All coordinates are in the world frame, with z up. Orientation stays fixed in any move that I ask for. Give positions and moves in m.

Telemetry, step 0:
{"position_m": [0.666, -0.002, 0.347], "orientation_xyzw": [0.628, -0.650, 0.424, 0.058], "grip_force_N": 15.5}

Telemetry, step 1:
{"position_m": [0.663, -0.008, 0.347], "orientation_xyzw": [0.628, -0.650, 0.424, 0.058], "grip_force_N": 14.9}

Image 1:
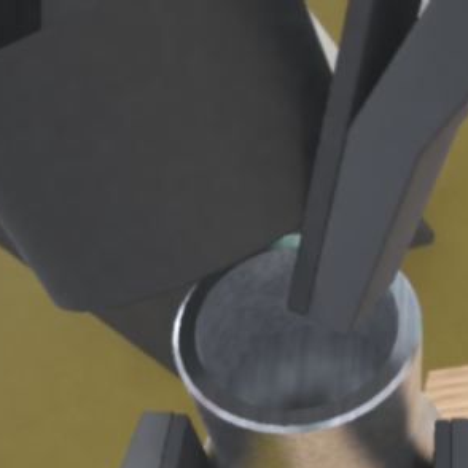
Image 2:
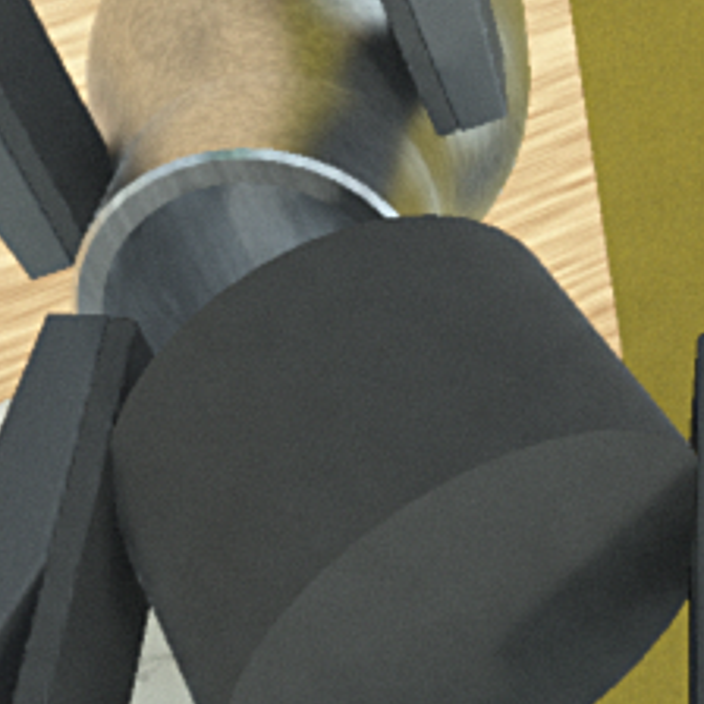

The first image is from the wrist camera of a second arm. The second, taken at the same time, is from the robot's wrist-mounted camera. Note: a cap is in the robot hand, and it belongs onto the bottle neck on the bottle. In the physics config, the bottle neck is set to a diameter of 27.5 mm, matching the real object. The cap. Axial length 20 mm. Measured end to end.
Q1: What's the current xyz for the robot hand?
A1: [0.663, -0.008, 0.347]
